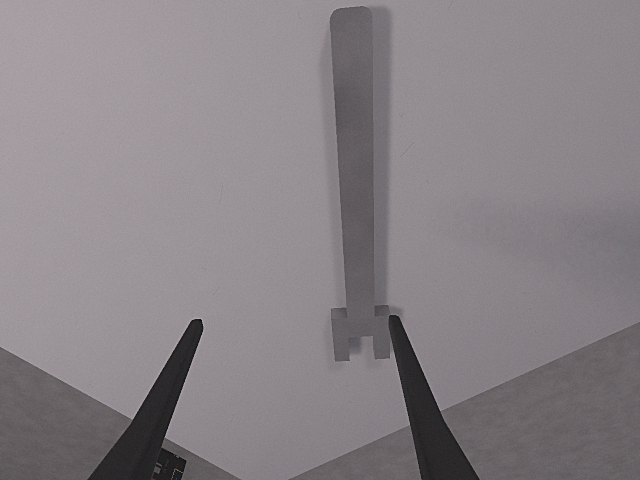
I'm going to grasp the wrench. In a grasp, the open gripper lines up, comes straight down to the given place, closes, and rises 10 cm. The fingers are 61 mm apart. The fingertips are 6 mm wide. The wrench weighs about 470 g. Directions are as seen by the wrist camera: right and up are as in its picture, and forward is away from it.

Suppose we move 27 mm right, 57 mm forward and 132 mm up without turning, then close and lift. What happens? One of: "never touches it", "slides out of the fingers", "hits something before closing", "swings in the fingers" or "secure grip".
swings in the fingers
